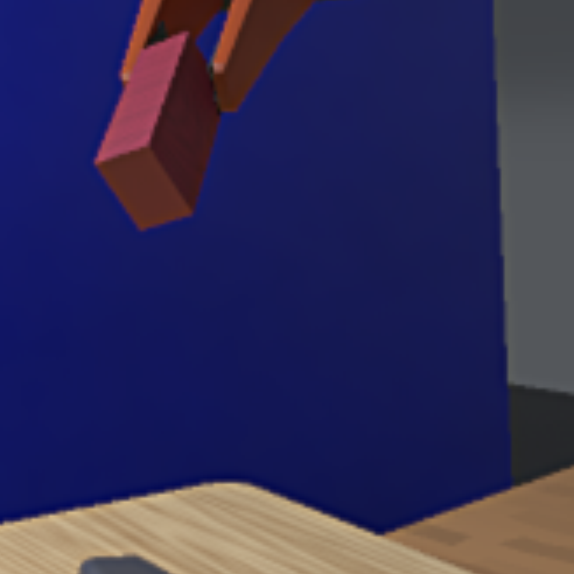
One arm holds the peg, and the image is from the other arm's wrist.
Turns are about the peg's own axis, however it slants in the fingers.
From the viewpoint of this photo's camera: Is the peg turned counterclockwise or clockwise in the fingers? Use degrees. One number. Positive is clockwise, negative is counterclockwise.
-17

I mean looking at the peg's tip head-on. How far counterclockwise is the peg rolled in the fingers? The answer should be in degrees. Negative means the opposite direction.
17

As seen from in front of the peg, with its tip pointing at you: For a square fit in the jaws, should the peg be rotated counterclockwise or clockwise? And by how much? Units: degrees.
17 deg clockwise

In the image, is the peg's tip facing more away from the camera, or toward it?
toward
